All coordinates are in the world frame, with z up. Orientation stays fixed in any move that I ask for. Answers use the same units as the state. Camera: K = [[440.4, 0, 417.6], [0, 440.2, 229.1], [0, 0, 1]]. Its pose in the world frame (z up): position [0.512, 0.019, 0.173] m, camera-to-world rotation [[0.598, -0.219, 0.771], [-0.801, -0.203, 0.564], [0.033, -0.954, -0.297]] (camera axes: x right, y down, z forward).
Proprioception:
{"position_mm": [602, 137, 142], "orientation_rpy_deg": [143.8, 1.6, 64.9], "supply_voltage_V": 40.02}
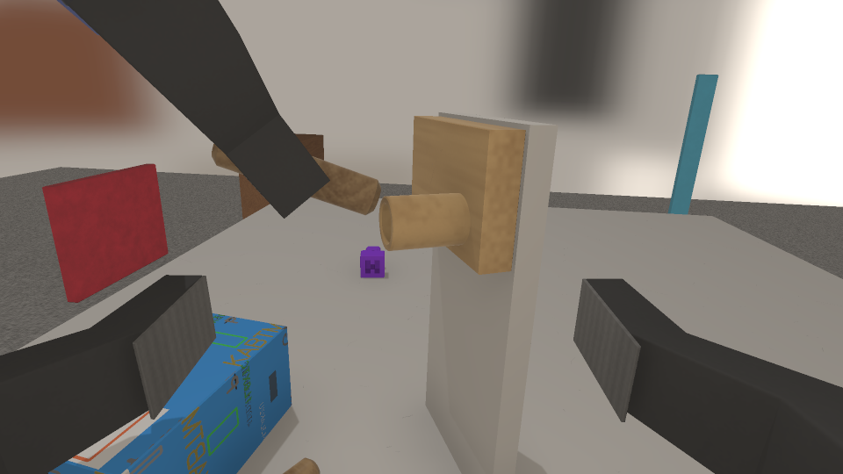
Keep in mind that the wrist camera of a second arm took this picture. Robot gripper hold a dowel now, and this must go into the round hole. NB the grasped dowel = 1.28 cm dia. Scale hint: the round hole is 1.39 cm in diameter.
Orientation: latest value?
[143.8, 1.6, 64.9]
